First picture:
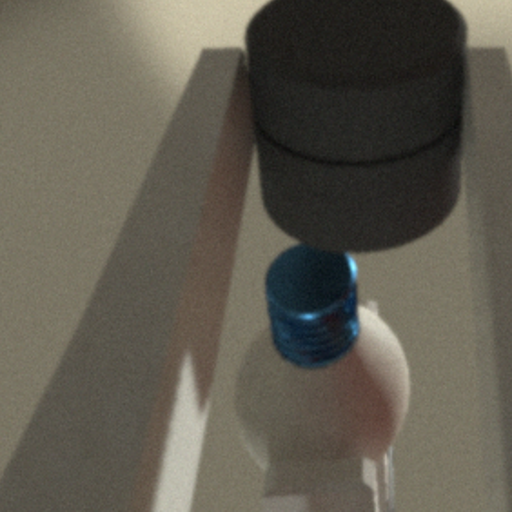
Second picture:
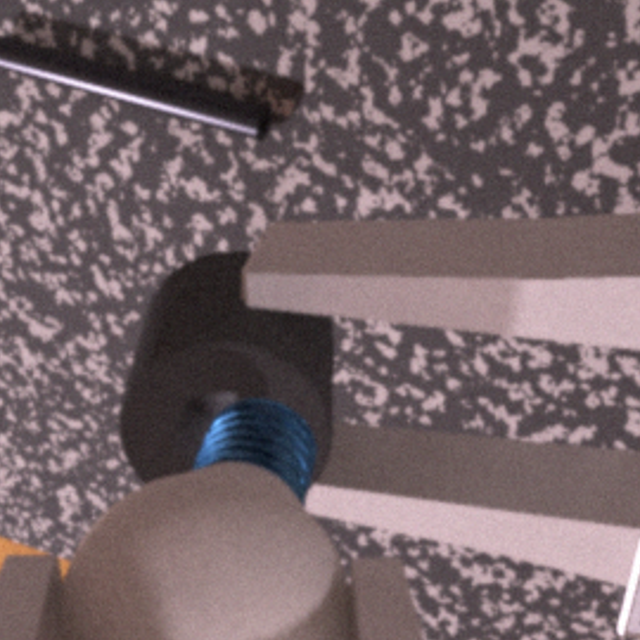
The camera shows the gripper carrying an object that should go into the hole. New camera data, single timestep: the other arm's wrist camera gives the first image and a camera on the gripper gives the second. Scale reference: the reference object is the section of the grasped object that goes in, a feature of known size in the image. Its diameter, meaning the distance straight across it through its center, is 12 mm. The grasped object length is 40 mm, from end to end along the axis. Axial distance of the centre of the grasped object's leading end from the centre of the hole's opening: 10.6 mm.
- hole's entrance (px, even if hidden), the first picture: (362, 183)
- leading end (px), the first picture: (310, 275)
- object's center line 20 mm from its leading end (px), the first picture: (319, 362)
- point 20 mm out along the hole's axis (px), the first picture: (365, 295)
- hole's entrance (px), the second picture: (224, 437)
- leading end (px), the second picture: (263, 442)
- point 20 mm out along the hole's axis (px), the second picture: (209, 547)
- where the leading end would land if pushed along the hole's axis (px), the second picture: (268, 389)
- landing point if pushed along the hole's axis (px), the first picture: (305, 212)
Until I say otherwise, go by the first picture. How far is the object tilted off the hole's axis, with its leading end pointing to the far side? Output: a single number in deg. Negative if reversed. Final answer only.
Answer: -7
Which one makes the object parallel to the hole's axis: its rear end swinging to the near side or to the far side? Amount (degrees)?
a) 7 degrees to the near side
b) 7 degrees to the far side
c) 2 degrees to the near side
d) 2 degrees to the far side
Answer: a
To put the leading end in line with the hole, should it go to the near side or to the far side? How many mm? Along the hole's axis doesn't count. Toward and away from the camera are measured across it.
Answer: 4.5 mm to the far side
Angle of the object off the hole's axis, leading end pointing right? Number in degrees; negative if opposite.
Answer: -1
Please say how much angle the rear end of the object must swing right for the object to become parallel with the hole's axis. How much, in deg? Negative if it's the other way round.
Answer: -1
